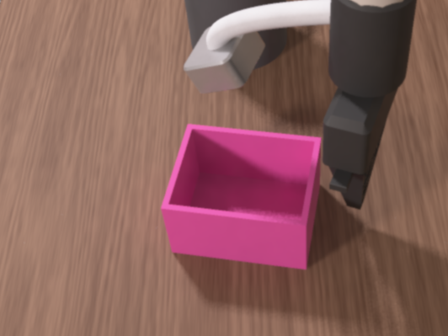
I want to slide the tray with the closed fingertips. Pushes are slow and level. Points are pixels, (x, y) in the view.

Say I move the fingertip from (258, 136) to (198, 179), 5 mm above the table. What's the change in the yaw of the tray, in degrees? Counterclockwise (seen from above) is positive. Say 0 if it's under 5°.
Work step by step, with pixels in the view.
In the view, it goes mostly left.
The center of mass is at (246, 199). Projected to the push's height, it's at (247, 213).
The push's line passes above the center of mass.
Pushing left, above the center of mass, turns it counterclockwise.
Answer: 32
